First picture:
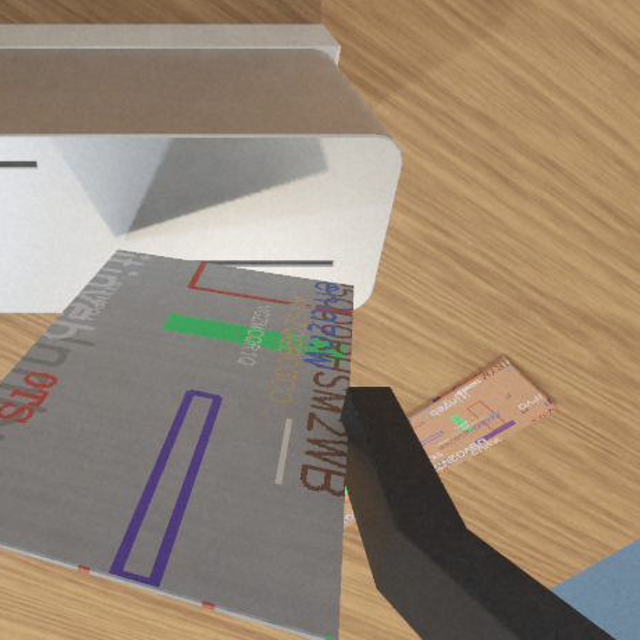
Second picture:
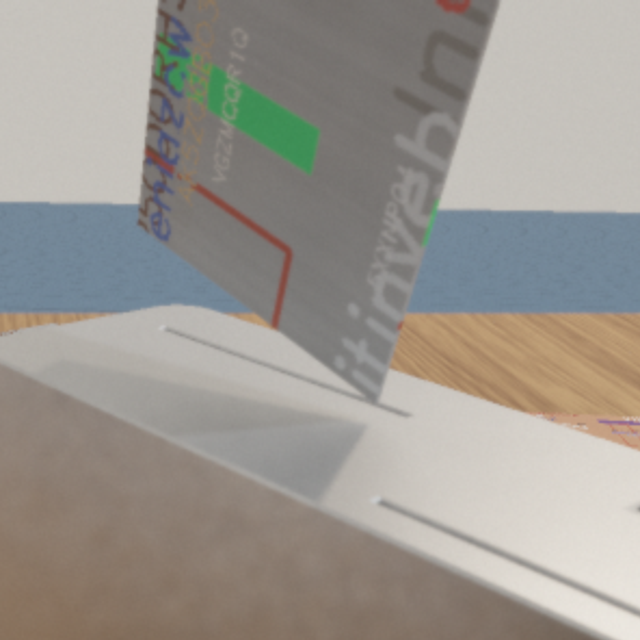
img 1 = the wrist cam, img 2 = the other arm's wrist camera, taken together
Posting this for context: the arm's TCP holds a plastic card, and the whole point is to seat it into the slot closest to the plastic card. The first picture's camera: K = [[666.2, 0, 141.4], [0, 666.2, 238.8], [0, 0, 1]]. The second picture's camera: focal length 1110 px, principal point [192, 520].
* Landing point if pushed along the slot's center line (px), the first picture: [225, 242]
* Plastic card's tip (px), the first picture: [230, 267]

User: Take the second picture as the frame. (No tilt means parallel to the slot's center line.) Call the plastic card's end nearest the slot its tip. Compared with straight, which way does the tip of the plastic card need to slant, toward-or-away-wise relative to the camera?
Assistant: Toward the camera
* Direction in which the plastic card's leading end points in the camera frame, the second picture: [-0.12, 0.69, 0.71]
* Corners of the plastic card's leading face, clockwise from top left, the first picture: [123, 249], [347, 283], [346, 287], [123, 253]

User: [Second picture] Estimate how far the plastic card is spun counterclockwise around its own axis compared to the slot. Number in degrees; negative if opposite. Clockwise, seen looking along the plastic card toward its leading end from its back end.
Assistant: 0
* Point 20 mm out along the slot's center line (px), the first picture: [231, 315]
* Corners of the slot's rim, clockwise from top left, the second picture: [163, 329], [169, 328], [406, 412], [400, 414]
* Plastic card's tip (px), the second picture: [249, 307]
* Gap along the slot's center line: 10.5 mm
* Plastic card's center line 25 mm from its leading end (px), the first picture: [206, 319]
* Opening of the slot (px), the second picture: [273, 367]
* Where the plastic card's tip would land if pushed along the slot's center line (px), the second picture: [244, 373]

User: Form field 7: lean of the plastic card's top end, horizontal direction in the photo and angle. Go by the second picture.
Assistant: Right, 6°
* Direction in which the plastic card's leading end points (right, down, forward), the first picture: [0.30, -0.36, 0.88]

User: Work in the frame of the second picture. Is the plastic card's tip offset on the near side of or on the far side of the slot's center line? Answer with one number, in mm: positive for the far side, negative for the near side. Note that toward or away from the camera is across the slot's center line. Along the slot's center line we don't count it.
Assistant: -4.2

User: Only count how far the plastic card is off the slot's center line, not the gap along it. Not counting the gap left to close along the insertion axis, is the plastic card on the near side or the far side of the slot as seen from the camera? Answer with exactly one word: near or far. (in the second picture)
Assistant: near
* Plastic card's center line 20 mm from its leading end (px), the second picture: [270, 189]
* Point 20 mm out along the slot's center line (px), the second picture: [283, 241]
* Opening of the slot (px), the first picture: [222, 263]
